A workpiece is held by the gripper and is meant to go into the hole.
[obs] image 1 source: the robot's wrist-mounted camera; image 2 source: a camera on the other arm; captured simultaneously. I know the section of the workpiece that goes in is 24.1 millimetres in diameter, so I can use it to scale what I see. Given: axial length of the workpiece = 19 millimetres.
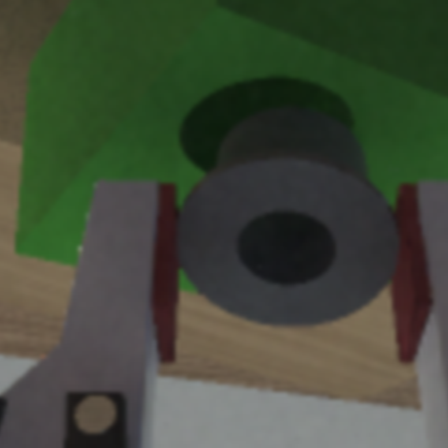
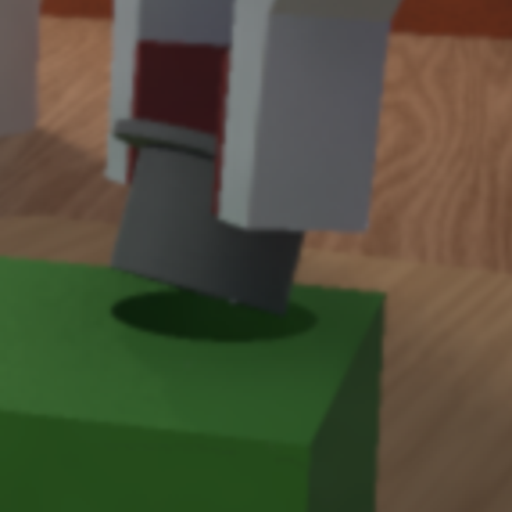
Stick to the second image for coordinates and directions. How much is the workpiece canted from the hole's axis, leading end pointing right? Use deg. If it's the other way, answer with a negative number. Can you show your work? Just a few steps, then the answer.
Leading end at [195, 291]
10 mm back along its center line: [215, 218]
If it were straight, that would be at [198, 217]
The difference has a component of 16.9 px right
At about 7.57 px/mm, that's 16.9 / 7.57 = 2.2 mm
Its rear end leans asin(2.2 / 10) = 13° that way, so its leading end points left
=> -13
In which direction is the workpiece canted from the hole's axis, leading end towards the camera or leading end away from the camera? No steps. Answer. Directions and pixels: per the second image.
Towards
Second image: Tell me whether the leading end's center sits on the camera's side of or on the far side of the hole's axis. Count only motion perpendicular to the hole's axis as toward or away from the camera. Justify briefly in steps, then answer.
The second image: leading end at [195, 291], hole at [213, 314]
The first image: leading end at [291, 169], hole at [267, 134]
Let g be the gap along the axis, d the offset away from the second image's camera, and s the offset to the right in the second image
s ≈ -2.5 mm
In the second image it looks 2.9 mm out along the axis: 0.97 g + 0.25 d = 2.9
In the first image it looks 3.3 mm across the axis (right is positive): -0.89 d + 0.45 s = 3.3
Solving: g = 4.3 mm, d = -5.0 mm
=> Camera's side
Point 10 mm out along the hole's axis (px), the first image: [272, 186]
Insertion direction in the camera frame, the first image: [-0.09, -0.80, 0.59]
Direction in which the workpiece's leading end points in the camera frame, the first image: [0.07, -0.59, 0.81]
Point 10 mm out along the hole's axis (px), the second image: [216, 241]
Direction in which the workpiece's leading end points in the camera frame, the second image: [-0.27, 0.96, -0.11]
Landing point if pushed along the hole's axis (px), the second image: [194, 322]
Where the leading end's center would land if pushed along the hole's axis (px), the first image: [289, 148]
